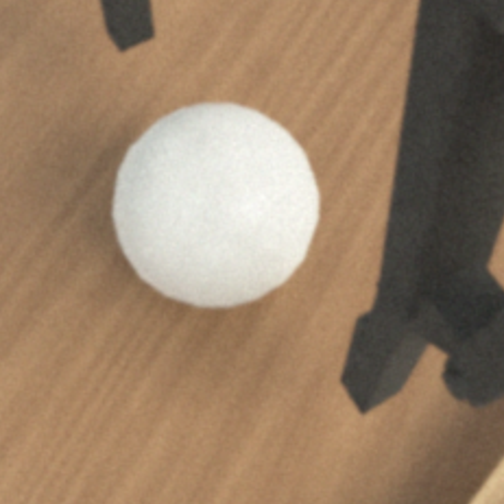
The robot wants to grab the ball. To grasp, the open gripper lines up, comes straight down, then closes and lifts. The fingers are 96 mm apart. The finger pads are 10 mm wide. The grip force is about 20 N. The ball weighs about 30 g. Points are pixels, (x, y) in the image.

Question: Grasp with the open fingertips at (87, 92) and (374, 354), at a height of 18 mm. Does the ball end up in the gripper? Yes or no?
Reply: Yes
